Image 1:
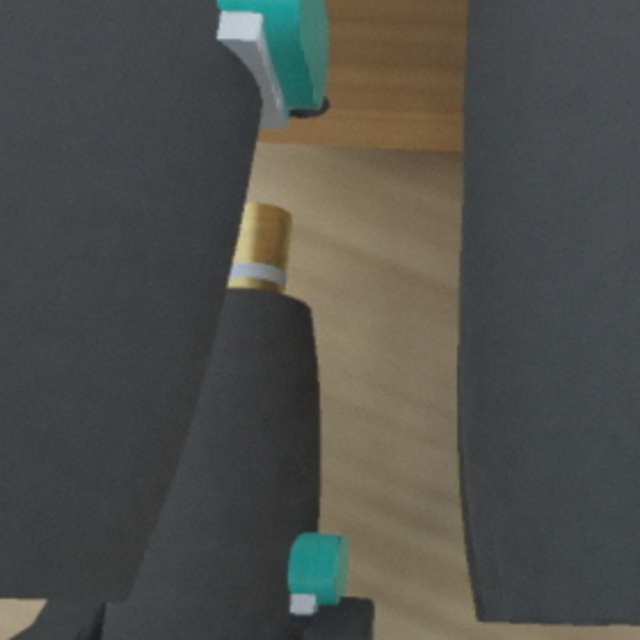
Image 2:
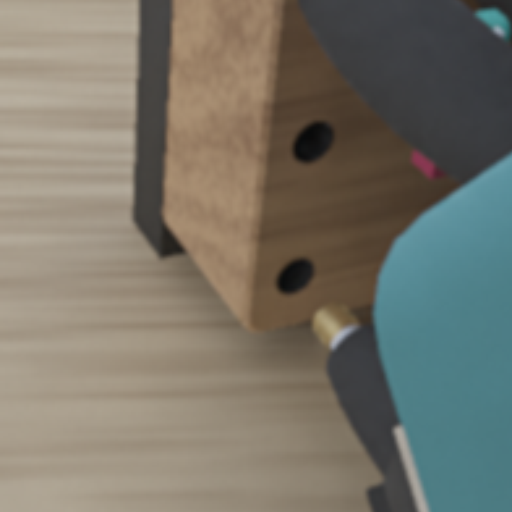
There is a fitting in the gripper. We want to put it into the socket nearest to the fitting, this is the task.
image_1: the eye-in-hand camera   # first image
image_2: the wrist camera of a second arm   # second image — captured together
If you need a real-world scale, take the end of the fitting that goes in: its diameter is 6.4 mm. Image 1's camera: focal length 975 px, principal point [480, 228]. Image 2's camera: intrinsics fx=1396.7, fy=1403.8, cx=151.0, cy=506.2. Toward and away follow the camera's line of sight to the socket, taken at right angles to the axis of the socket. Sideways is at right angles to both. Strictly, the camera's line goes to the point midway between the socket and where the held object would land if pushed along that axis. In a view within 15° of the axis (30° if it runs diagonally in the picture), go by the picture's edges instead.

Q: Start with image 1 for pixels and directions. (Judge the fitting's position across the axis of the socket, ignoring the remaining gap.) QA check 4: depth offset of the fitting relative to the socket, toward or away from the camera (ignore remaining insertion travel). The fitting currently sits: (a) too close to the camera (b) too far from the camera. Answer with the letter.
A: a
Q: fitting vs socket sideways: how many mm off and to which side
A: 2 mm, left
